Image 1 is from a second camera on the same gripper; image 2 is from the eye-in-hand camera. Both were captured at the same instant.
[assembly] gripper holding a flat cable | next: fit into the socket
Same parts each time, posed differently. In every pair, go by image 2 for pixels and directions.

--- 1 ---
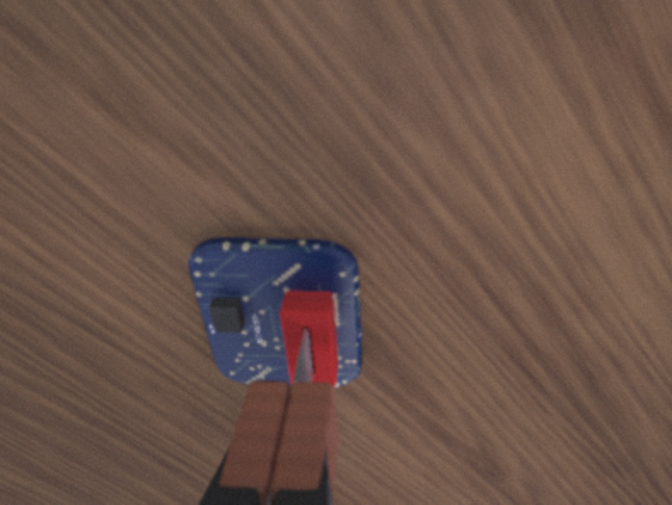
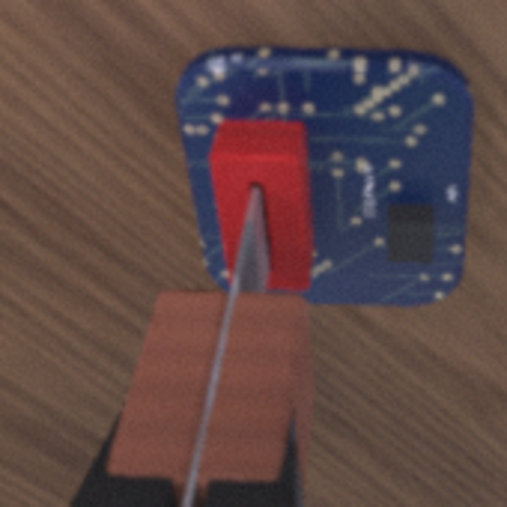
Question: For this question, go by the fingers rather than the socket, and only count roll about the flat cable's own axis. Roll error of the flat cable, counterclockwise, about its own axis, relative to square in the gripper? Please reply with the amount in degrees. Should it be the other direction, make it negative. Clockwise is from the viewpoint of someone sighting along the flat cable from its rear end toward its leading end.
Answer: 0.0
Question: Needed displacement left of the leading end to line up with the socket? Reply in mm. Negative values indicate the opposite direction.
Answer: 0.0
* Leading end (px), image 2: [261, 229]
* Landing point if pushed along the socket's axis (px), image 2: [261, 228]
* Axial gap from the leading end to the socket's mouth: 0.2 mm

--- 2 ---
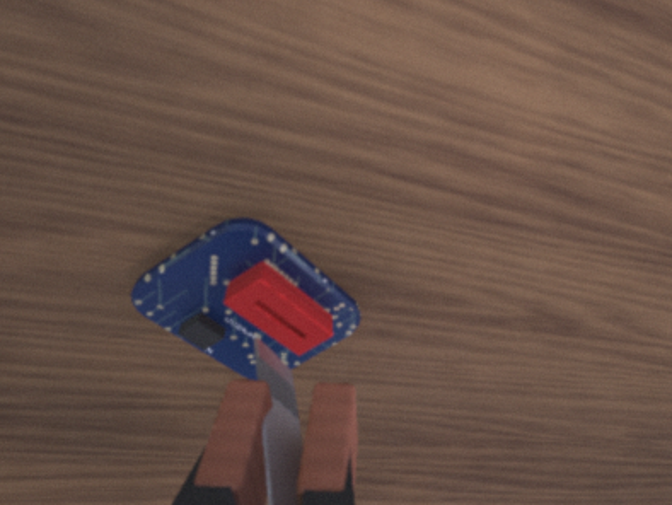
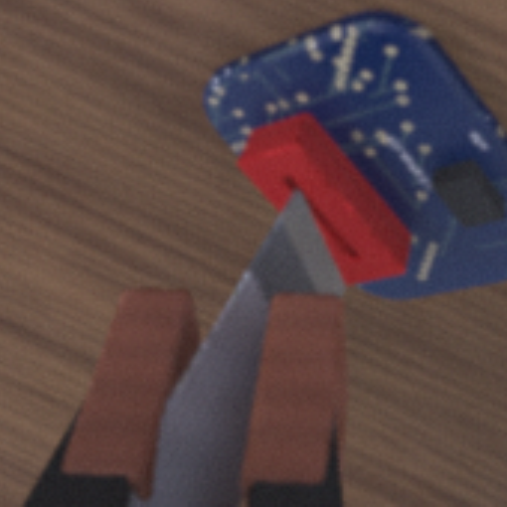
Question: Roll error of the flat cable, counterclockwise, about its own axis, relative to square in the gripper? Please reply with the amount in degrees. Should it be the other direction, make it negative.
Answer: 21.0
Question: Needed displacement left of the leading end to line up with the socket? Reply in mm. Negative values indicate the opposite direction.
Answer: 0.6
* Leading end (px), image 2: [321, 239]
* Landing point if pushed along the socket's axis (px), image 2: [332, 202]
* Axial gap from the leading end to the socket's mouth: 4.8 mm

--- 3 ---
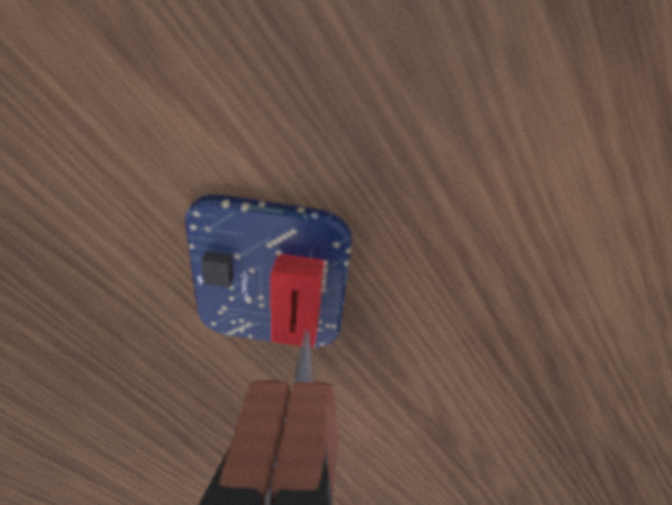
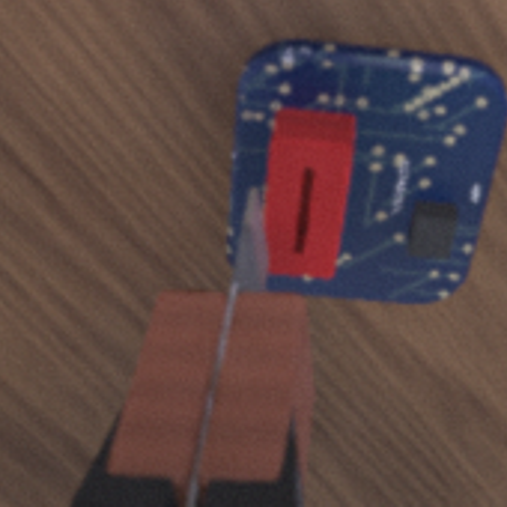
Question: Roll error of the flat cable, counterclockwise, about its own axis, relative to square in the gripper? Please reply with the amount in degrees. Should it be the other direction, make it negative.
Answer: -0.1
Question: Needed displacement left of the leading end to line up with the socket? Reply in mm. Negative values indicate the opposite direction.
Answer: -5.1
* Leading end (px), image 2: [260, 226]
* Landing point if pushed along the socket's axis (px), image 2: [267, 183]
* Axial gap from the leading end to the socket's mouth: 5.8 mm

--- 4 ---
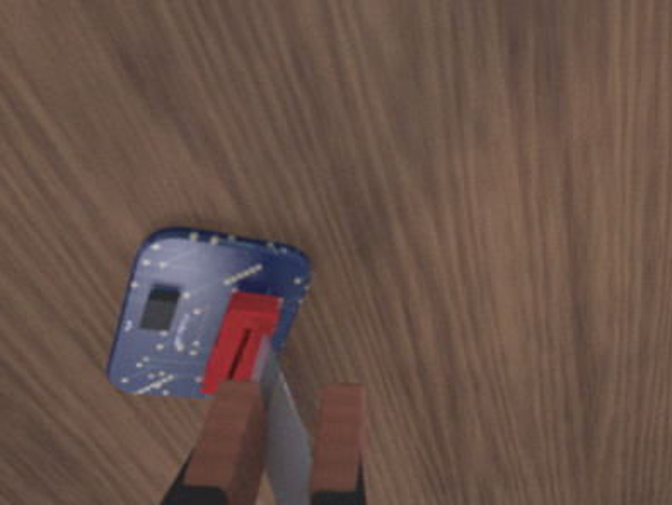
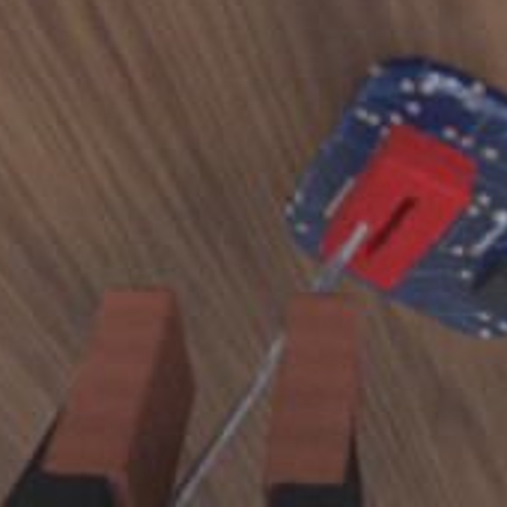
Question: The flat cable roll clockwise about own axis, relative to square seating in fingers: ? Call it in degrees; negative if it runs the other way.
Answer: 18.8
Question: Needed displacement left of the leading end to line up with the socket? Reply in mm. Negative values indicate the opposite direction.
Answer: -3.8
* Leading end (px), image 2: [350, 241]
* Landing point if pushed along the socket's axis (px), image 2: [356, 220]
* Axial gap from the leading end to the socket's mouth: 2.5 mm
